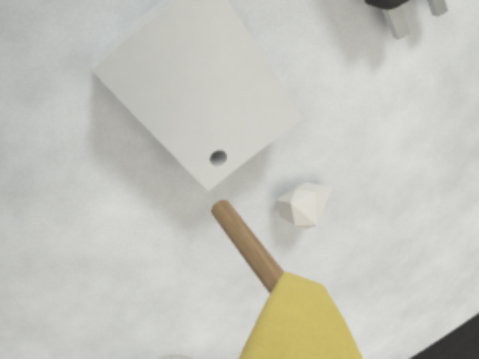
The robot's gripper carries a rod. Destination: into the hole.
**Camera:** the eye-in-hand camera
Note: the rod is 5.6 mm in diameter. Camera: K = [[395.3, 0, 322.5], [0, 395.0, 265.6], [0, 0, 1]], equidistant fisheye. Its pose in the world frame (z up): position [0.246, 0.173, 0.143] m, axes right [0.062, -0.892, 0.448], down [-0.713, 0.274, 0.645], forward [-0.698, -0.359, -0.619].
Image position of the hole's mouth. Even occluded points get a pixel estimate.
(218, 158)

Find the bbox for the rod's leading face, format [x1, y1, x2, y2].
[211, 199, 230, 216]

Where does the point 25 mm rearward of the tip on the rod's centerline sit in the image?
(267, 270)

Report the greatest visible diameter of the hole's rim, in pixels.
18 px

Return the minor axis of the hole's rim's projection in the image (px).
15 px

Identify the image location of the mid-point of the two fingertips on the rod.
(291, 303)

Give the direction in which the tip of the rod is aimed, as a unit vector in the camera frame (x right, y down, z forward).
[-0.58, -0.65, 0.49]

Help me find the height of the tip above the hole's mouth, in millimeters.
36 mm

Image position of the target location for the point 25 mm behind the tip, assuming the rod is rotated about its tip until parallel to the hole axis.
(250, 269)

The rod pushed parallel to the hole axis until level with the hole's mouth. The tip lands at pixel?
(194, 151)

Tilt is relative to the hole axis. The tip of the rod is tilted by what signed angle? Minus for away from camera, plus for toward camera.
+8°

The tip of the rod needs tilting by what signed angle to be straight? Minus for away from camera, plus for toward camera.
-8°

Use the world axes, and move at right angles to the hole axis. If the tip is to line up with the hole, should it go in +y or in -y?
-y

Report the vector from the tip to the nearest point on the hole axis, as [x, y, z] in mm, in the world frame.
[-4.7, -8.2, 0.0]

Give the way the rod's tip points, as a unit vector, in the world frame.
[0.09, 0.16, -0.98]

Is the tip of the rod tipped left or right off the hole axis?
left

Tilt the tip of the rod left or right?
Right

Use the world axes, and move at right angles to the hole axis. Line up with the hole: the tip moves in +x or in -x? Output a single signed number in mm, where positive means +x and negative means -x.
-5

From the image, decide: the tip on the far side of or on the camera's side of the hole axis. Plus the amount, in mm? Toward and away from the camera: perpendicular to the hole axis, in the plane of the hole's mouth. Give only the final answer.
camera's side, 7 mm

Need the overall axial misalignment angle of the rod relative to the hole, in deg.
11°
